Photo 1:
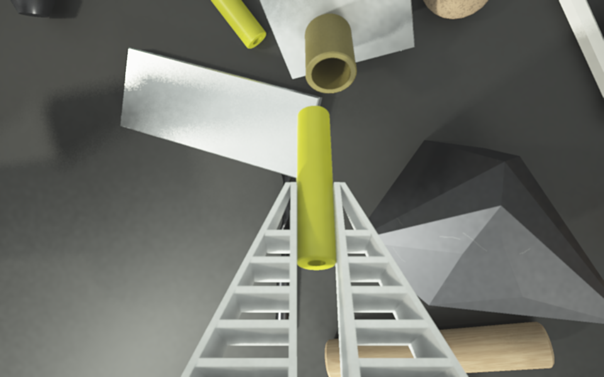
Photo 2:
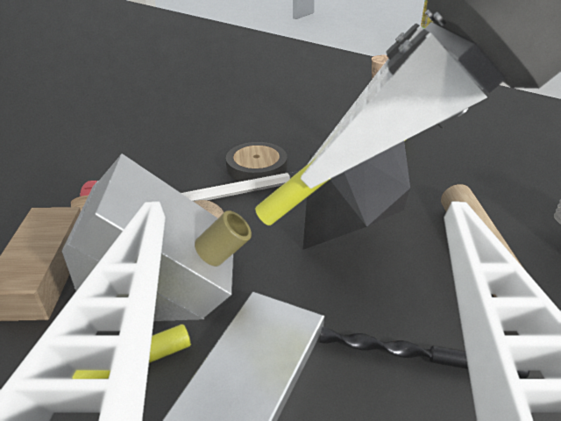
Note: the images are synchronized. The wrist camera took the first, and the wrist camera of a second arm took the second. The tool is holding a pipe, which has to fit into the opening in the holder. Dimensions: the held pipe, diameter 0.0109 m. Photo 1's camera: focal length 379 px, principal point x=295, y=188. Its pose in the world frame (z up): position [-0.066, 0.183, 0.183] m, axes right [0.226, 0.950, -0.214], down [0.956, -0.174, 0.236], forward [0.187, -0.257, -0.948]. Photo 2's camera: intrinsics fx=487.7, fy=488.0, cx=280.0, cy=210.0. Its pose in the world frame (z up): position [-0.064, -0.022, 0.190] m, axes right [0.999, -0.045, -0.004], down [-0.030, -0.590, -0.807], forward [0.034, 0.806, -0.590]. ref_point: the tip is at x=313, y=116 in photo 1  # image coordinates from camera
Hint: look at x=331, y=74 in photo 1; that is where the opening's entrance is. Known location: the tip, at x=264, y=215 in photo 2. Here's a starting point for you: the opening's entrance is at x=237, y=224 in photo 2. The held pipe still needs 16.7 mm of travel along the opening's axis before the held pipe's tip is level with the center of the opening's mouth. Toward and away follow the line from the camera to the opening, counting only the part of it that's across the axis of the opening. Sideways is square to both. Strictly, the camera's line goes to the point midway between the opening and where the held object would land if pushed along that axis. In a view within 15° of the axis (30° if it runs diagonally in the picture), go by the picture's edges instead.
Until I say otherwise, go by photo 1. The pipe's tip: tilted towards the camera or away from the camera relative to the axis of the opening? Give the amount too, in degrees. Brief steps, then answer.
Tip at x=313, y=116
50 mm back along its center line: x=316, y=257
If it were straight, that would be at x=318, y=254
The difference has a component of 3.9 px away from the camera
At about 1.56 px/mm, that's 3.9 / 1.56 = 2.5 mm
Its back end leans asin(2.5 / 50) = 3° that way, so its tip points towards the camera
=> 3° towards
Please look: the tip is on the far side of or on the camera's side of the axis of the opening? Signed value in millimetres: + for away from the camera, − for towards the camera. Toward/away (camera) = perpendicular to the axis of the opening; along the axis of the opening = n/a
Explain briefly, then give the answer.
Photo 1: tip at x=313, y=116, opening at x=331, y=74
Photo 2: tip at x=264, y=215, opening at x=237, y=224
Let g be the gap along the axis, d the offset away from photo 1's camera, and s the offset to the right in photo 1
s ≈ -6.9 mm
In photo 1 it looks 13.1 mm out along the axis: 0.63 g + 0.77 d + 0.03 s = 13.1
In photo 2 it looks 4.9 mm across the axis (down is positive): 0.97 d - 0.23 s = 4.9
Solving: g = 16.9 mm, d = 3.4 mm
=> +3.4
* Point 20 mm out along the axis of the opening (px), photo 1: x=334, y=115
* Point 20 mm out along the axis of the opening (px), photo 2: x=265, y=199
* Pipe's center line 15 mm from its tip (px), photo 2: x=287, y=196
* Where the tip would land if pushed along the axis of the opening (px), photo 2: x=240, y=236
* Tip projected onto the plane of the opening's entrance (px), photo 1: x=312, y=83
